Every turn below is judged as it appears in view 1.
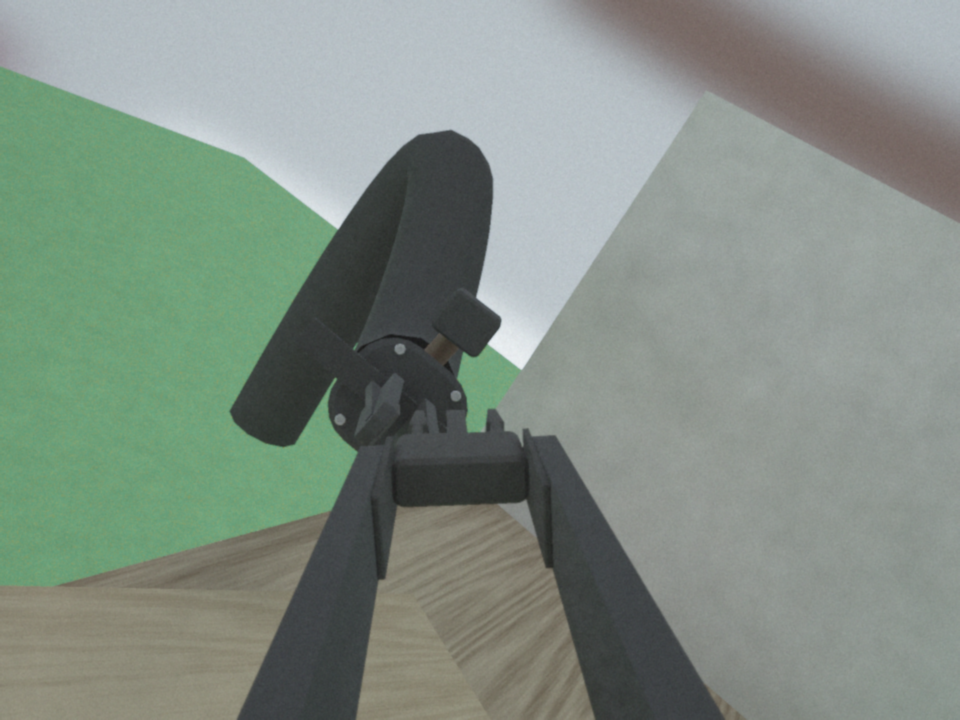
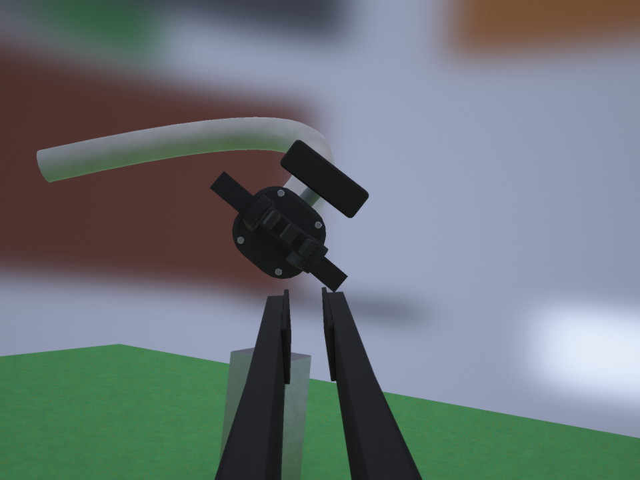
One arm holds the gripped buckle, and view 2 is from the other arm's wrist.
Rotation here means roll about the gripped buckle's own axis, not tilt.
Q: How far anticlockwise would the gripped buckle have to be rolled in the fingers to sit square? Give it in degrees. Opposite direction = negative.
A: +1.8

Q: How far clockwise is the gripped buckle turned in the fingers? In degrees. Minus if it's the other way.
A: +1.8
